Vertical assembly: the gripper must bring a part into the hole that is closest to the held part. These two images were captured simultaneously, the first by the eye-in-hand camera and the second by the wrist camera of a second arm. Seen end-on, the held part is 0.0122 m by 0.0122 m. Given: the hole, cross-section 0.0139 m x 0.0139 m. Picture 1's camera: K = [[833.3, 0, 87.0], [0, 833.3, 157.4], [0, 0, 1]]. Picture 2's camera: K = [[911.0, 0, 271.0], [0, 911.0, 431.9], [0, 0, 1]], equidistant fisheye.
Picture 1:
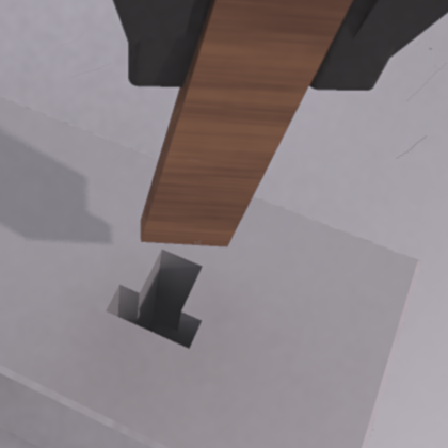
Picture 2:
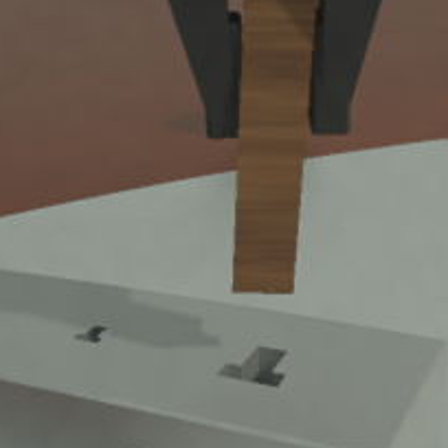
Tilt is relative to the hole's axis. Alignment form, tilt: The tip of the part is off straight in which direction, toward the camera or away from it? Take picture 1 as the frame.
The tip is off straight by 1.6° away from the camera.
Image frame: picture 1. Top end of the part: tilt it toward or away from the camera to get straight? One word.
away
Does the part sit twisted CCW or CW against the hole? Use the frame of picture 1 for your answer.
It sits twisted 25.4° CCW.
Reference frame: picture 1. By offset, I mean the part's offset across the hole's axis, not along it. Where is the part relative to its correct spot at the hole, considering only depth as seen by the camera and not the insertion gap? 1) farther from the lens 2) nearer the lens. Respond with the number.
1
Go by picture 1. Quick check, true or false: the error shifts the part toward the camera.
False
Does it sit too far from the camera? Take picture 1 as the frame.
Yes.
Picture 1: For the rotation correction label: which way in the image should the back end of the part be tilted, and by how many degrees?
Left, 5.9°
